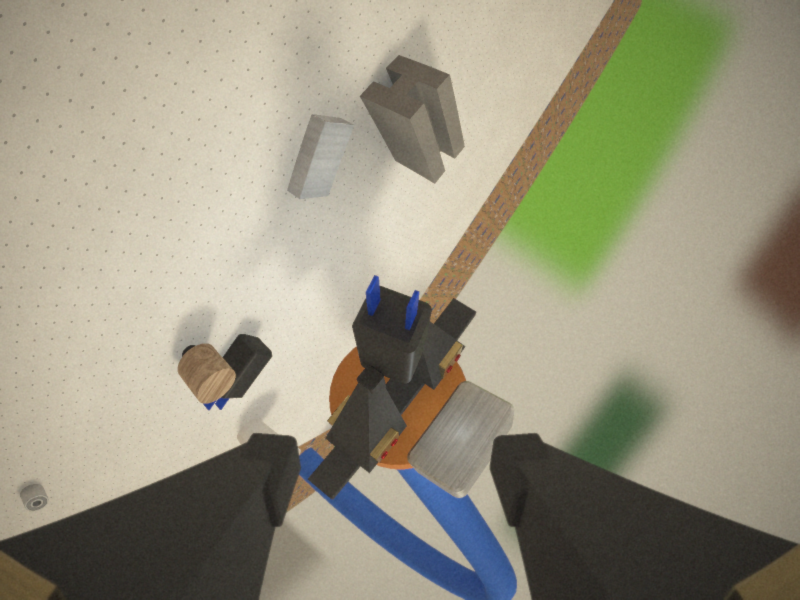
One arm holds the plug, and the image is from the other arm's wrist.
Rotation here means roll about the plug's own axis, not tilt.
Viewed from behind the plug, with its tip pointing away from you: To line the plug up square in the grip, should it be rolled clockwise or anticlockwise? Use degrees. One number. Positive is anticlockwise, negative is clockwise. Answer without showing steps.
14
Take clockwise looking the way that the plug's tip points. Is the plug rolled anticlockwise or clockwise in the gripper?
clockwise
